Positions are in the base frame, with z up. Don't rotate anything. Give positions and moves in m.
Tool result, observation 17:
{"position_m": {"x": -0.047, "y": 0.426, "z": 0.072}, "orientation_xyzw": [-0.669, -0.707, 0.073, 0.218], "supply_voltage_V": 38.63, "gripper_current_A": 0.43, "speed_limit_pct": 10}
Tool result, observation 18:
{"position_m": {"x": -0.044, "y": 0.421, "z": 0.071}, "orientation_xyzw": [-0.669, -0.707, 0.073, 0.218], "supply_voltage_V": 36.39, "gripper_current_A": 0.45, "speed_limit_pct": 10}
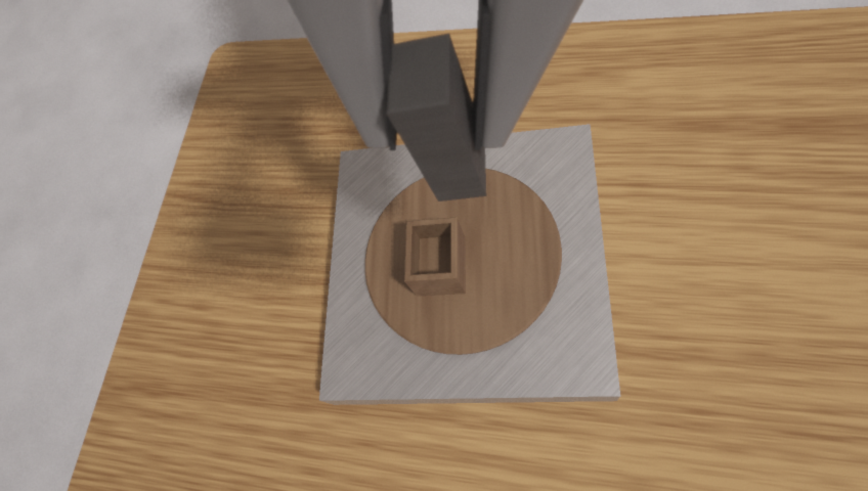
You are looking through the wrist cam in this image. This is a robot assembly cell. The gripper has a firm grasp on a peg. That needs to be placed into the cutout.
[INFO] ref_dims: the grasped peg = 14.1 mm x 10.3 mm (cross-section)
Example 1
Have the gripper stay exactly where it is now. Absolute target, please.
{"x": -0.044, "y": 0.421, "z": 0.071}
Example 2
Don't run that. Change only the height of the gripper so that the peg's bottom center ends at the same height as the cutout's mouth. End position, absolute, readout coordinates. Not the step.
{"x": -0.044, "y": 0.421, "z": 0.021}
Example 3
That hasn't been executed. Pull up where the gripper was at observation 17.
{"x": -0.047, "y": 0.426, "z": 0.072}
